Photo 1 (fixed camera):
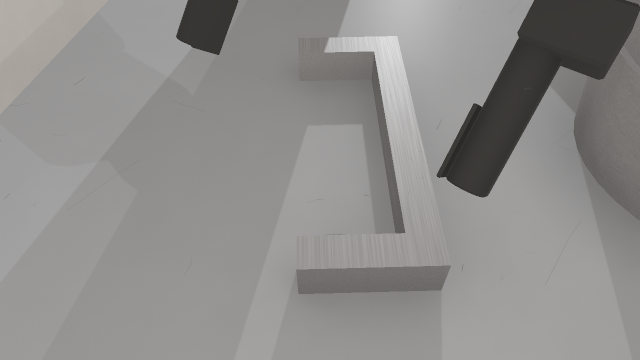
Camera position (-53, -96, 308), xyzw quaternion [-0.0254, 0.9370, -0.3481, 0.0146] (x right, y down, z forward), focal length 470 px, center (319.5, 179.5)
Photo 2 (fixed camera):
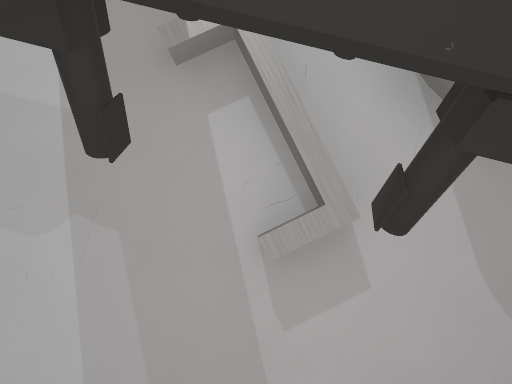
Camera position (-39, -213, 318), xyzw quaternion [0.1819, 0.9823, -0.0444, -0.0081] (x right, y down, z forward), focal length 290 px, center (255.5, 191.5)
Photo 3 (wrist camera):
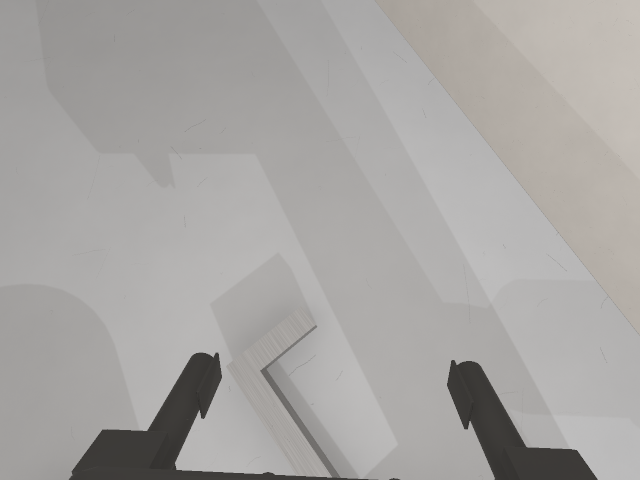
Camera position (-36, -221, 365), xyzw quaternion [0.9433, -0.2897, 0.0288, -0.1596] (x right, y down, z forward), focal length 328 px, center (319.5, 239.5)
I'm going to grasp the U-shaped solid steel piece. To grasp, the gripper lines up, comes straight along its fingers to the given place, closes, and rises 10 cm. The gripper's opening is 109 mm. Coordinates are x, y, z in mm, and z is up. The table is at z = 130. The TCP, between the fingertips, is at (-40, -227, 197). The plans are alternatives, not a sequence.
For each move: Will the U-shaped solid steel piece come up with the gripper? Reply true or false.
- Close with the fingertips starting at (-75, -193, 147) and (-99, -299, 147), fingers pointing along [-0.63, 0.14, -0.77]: false
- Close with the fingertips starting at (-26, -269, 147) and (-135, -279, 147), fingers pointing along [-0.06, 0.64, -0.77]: true
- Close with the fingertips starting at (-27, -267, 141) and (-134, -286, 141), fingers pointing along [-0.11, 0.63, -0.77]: true
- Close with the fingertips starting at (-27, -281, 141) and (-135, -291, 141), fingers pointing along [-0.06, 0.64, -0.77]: true
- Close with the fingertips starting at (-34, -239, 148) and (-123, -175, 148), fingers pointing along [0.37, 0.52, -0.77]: false
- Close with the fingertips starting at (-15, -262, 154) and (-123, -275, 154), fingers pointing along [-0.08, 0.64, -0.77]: true
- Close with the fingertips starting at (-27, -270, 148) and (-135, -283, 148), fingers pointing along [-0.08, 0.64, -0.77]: true
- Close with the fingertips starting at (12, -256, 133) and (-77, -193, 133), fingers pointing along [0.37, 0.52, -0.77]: false
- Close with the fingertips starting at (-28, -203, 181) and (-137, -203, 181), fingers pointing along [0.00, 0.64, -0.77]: false
